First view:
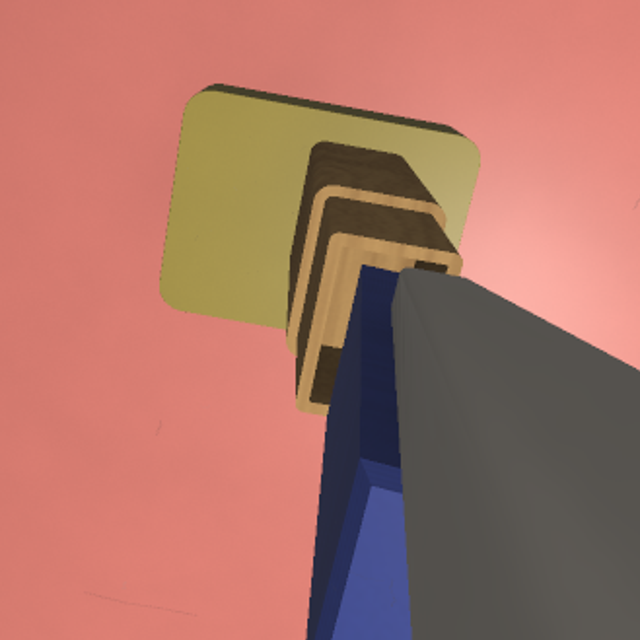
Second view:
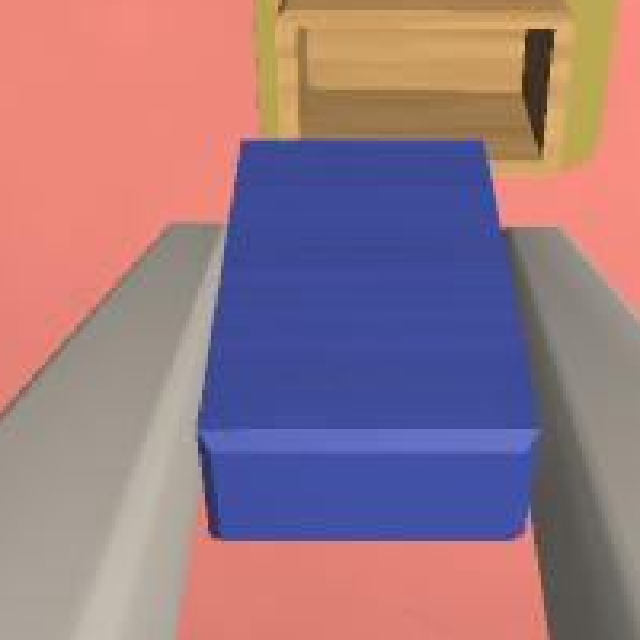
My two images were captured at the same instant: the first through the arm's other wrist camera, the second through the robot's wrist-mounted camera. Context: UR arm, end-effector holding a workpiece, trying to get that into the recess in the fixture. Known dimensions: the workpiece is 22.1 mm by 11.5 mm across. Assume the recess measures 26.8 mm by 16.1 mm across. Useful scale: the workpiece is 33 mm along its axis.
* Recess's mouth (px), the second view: [422, 96]

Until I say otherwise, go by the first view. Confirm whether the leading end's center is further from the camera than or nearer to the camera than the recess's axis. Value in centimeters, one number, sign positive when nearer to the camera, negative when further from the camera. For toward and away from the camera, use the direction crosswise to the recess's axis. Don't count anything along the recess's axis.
0.65

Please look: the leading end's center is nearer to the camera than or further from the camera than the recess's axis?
Nearer
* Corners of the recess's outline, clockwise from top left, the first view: [342, 246], [448, 265], [408, 419], [308, 401]
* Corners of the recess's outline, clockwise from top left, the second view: [296, 26], [554, 29], [541, 162], [299, 159]
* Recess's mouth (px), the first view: [376, 335]
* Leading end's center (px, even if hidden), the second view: [361, 181]
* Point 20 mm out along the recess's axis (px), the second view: [433, 204]
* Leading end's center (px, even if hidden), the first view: [388, 349]
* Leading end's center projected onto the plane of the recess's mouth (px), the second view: [363, 109]
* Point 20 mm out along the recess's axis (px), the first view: [398, 429]
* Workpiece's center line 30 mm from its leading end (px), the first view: [405, 583]

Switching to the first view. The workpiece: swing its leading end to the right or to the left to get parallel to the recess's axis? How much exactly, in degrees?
Left, 6.1°

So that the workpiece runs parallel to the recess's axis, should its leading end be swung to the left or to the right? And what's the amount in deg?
Left, 6.1°
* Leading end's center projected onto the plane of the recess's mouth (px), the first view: [374, 296]
